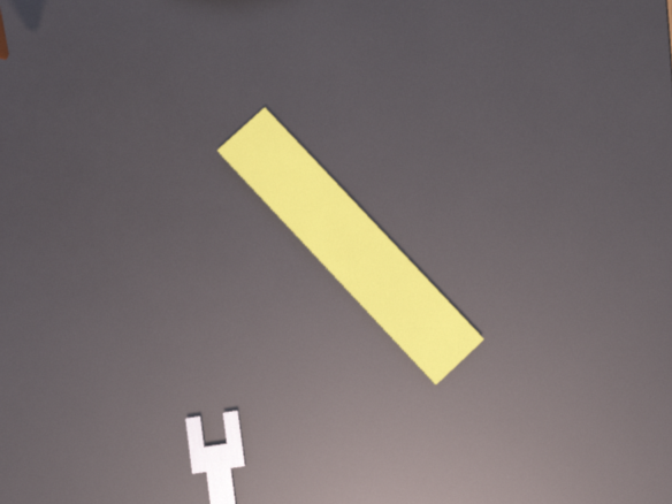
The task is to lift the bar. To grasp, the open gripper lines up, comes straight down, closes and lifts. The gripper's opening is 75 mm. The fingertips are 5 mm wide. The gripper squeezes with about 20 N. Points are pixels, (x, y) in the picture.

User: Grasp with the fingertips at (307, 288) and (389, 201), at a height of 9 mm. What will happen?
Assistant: It's held firmly, and lifts cleanly.
